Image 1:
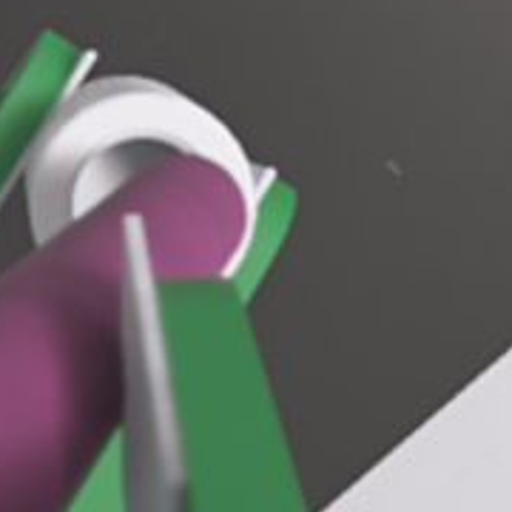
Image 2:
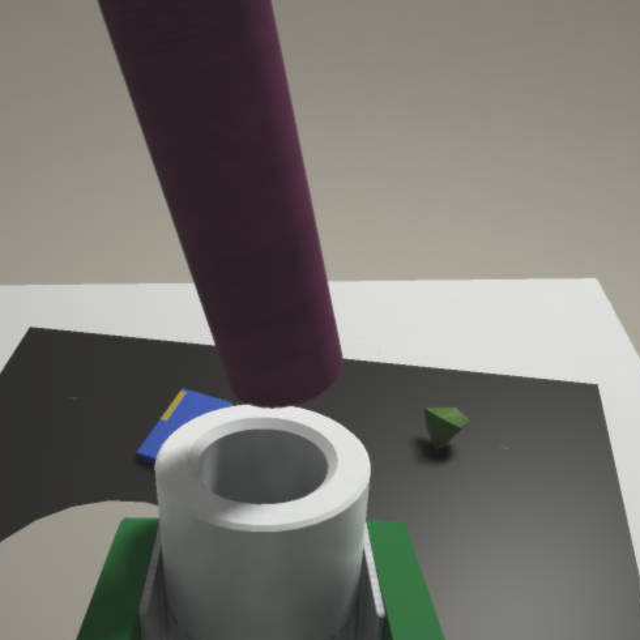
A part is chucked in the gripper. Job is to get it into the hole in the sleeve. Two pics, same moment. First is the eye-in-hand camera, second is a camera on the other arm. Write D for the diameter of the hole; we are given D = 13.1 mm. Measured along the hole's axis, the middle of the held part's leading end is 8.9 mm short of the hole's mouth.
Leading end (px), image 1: [185, 214]
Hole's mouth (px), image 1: [143, 206]
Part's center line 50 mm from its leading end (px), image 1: [39, 368]
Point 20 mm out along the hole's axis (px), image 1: [167, 244]
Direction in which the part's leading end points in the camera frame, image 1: [0.26, -0.04, 0.96]
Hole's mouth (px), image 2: [262, 456]
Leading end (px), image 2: [285, 368]
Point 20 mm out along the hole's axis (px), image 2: [263, 264]
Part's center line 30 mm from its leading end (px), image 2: [195, 38]
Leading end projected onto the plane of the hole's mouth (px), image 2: [283, 444]
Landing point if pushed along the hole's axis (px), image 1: [173, 199]
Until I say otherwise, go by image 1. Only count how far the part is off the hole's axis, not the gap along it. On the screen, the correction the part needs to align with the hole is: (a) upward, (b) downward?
(b) downward
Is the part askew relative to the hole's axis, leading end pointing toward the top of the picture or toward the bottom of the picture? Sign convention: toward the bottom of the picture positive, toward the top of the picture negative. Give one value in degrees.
-1
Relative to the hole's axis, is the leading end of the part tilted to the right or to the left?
Right
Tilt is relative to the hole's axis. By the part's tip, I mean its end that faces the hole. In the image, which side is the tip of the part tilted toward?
Right
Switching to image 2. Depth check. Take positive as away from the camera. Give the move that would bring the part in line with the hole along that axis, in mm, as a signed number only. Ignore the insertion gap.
-2.2
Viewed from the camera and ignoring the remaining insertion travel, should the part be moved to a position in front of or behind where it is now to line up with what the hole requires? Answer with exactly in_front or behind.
in_front
